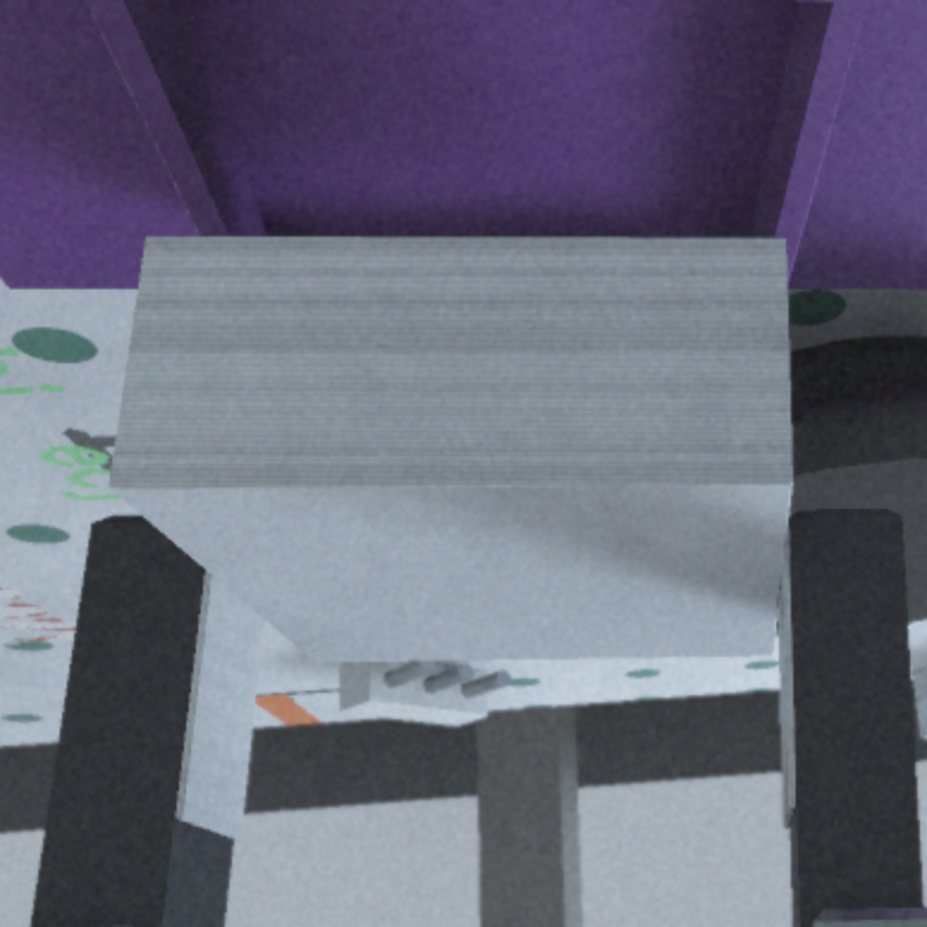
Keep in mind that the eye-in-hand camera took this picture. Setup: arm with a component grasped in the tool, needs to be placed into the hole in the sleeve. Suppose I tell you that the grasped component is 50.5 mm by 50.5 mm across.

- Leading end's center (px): [518, 380]
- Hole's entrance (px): [507, 194]
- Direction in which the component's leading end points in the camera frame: [-0.03, -0.95, 0.32]
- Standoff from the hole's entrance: 15.5 mm
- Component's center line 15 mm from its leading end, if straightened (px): [522, 524]
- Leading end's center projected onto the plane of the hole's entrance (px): [514, 242]
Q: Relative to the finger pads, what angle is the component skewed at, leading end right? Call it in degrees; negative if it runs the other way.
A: 0
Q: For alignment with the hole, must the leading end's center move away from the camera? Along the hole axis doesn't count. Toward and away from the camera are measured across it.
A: No
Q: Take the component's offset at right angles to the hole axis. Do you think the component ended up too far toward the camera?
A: No
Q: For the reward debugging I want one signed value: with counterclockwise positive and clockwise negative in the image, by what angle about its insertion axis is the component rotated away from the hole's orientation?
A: 6°
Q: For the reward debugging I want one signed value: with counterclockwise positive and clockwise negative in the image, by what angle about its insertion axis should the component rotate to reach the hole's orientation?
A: -6°
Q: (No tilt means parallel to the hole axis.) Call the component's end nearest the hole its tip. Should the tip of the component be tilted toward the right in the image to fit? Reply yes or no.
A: no
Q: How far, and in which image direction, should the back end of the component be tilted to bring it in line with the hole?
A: 4° to the right
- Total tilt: 4°
